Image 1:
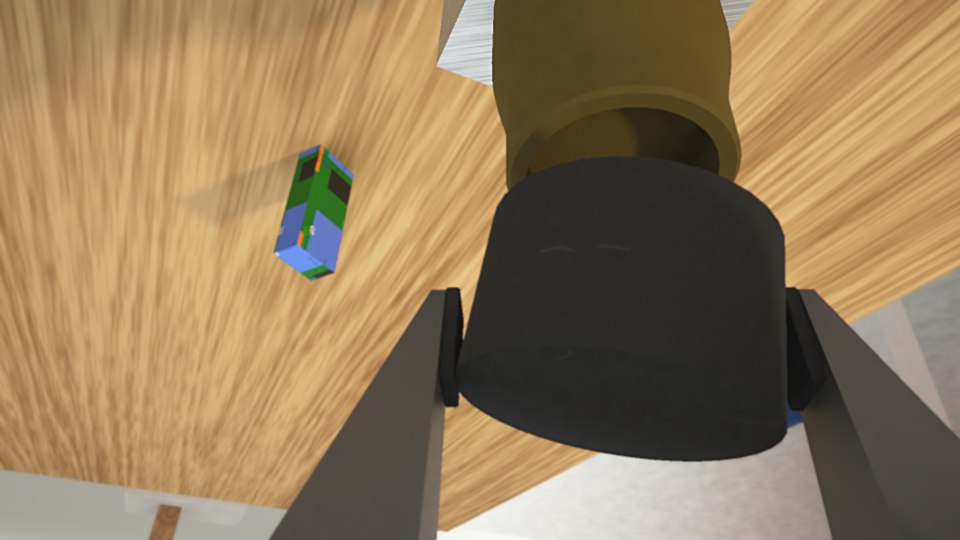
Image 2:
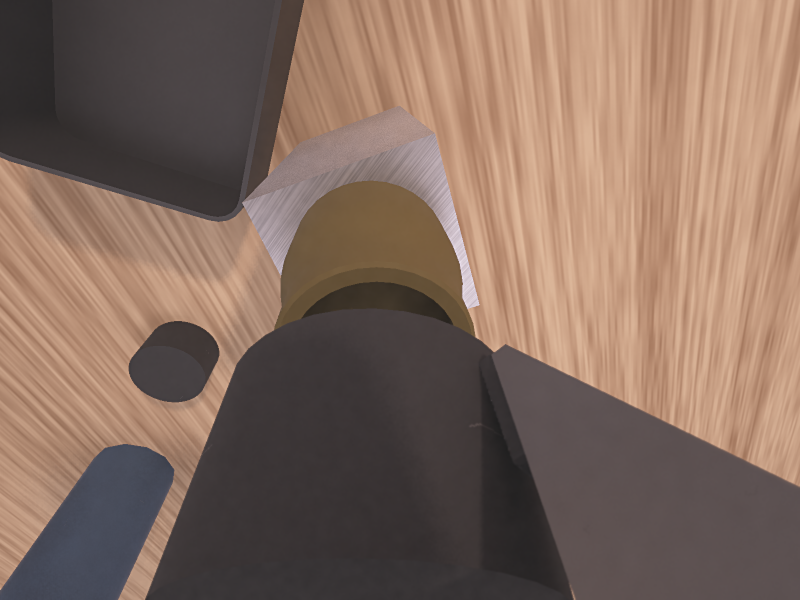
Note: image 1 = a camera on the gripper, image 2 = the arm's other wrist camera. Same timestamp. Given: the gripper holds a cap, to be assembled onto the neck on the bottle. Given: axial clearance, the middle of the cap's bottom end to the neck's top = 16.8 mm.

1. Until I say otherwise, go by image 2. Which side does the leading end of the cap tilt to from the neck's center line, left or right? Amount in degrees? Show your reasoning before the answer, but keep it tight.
Leading end at [373, 410]
20 mm back along its center line: [367, 534]
If it were straight, that would be at [376, 519]
The difference has a component of 9.8 px left
At about 7.35 px/mm, that's 9.8 / 7.35 = 1.3 mm
Its tail end leans asin(1.3 / 20) = 4° that way, so its leading end points right
Answer: right, 4°

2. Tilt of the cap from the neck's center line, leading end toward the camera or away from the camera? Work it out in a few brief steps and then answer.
If it were straight, the cap would be seen about 45° from end-on
It's seen about 56° from end-on
Its tail end leans 56 - 45 = 11° away from the camera, so its leading end points toward the camera
Answer: toward

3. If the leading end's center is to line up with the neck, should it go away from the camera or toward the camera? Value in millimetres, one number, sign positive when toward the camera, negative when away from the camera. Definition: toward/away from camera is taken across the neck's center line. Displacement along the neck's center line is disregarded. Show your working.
Image 2: leading end at [373, 410], neck at [375, 356]
Image 1: leading end at [630, 246], neck at [620, 180]
Let g be the gap along the axis, d the offset away from image 2's camera, and s the offset to the right in image 2
s ≈ -0.9 mm
In image 2 it looks 9.4 mm out along the axis: 0.61 g + 0.79 d + 0.01 s = 9.4
In image 1 it looks 0.3 mm across the axis (right is positive): -0.83 d + 0.56 s = 0.3
Solving: g = 16.7 mm, d = -1.0 mm
Answer: -1.0
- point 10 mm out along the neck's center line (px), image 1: [625, 220]
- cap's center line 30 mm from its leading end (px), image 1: [610, 411]
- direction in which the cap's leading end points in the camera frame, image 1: [0.21, -0.86, 0.47]
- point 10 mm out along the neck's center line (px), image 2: [377, 388]
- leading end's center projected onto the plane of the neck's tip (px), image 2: [371, 353]
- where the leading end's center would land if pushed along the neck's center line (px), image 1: [621, 175]

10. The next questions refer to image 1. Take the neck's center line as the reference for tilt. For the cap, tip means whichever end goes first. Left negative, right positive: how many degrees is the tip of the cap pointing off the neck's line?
11°

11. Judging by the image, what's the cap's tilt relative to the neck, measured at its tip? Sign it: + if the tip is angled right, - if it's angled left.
11°
